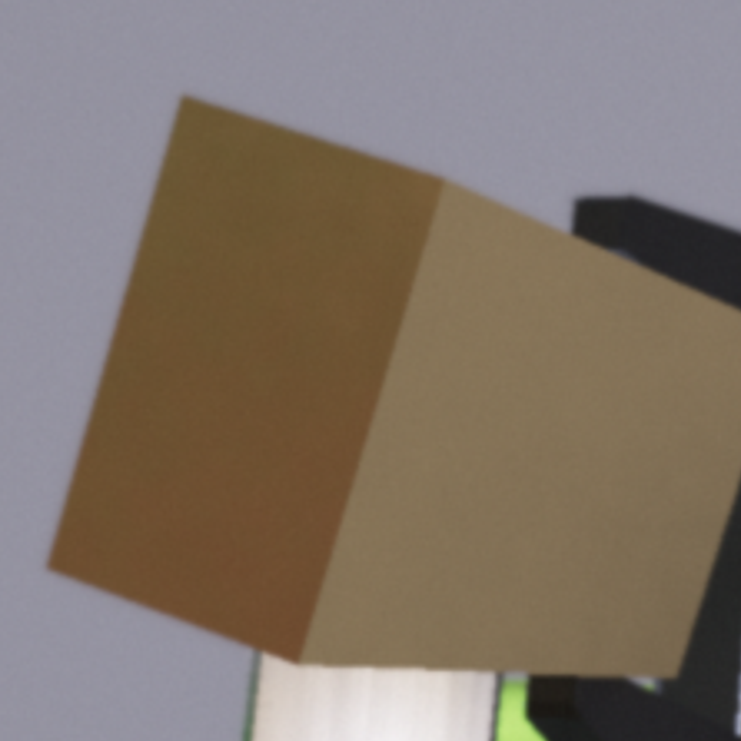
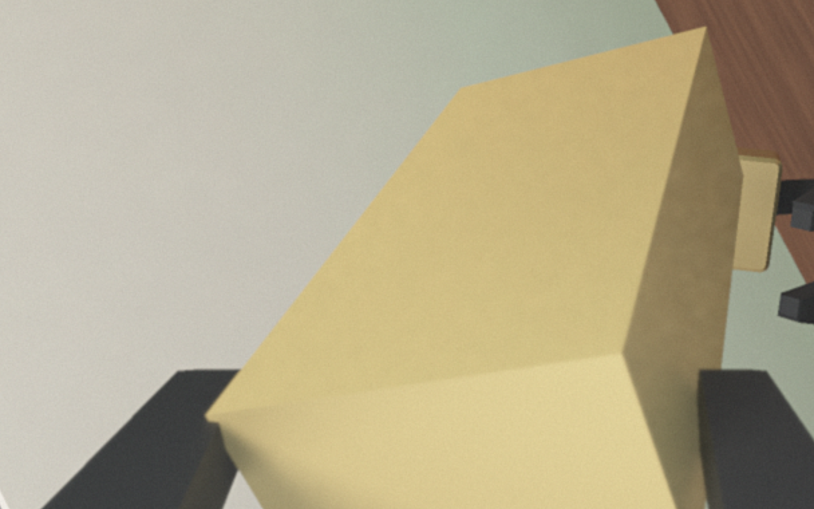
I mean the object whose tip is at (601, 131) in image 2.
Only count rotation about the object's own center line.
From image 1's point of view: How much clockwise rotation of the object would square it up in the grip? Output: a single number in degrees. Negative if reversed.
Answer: -17.8
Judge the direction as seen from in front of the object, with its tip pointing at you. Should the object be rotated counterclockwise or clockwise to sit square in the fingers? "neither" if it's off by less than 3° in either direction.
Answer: Counterclockwise
